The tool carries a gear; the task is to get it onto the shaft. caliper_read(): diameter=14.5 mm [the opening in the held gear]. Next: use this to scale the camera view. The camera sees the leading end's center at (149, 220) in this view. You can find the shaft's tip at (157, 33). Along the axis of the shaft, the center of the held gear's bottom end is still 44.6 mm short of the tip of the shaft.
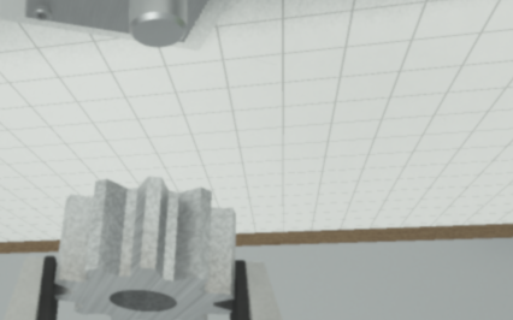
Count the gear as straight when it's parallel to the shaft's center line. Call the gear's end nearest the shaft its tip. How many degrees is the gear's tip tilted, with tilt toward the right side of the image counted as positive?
3°
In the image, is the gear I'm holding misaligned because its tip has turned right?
Yes
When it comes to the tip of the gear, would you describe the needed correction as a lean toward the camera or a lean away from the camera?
Toward
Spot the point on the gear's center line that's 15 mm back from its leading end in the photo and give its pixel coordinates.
(144, 283)
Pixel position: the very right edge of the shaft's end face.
(183, 33)
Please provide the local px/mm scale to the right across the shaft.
4.3
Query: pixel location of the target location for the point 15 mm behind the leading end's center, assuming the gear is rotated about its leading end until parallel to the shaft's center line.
(148, 287)
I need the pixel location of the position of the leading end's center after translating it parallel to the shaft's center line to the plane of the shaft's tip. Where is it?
(153, 34)
